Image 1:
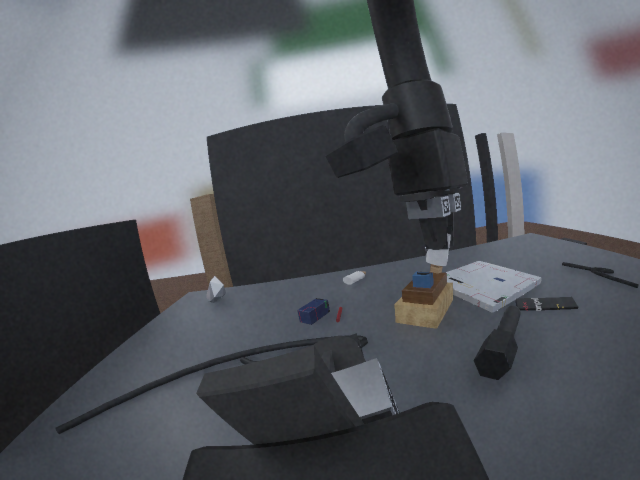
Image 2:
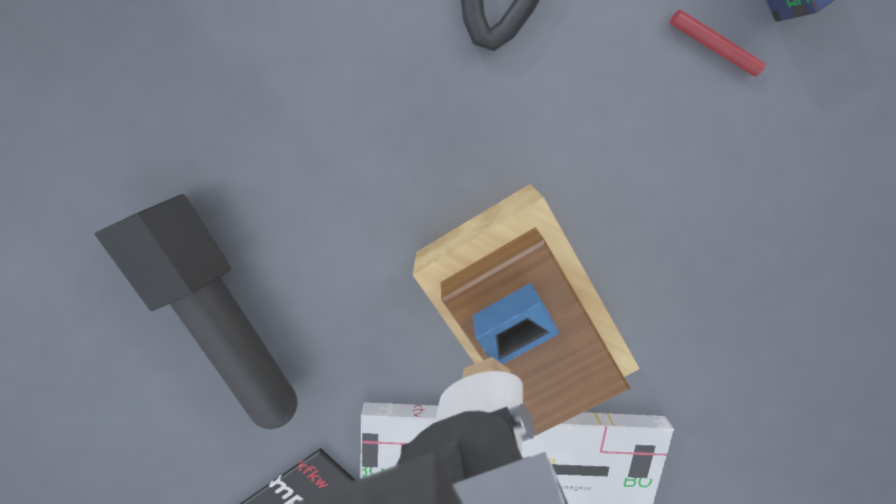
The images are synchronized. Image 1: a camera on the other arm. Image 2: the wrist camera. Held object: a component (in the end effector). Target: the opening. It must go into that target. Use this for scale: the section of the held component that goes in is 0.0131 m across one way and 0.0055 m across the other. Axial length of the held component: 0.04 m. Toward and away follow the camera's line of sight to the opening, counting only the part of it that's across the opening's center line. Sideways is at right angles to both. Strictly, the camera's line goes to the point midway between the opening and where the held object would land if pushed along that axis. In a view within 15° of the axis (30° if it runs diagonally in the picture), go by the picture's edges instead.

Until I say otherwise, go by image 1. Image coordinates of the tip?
(434, 271)
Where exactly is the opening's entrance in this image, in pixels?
(422, 273)
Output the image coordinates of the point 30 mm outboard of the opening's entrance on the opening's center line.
(420, 244)
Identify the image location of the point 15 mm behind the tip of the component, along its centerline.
(436, 257)
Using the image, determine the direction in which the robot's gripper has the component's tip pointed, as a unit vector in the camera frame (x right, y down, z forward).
[0.01, 0.96, 0.29]
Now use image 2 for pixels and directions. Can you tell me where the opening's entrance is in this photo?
(517, 336)
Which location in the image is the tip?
(483, 369)
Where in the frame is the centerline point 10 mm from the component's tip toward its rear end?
(479, 396)
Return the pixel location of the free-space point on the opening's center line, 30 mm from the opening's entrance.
(542, 411)
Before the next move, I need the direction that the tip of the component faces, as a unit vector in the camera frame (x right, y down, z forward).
[0.15, -0.42, 0.90]
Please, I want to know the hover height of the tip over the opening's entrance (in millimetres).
1.4
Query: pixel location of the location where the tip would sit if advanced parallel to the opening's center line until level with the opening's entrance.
(482, 366)
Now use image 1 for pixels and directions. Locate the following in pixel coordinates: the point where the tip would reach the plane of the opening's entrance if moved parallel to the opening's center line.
(434, 273)
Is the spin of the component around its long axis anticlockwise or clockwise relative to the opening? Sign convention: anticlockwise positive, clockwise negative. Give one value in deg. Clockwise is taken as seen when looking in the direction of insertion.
-1
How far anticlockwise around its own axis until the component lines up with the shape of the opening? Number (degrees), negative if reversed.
1
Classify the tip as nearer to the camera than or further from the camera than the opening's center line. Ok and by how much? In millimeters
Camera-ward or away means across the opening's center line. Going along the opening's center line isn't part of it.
1.2 mm nearer
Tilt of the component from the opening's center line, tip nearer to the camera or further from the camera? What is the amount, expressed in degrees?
4 degrees further
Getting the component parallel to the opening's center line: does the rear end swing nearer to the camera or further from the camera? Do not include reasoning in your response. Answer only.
further
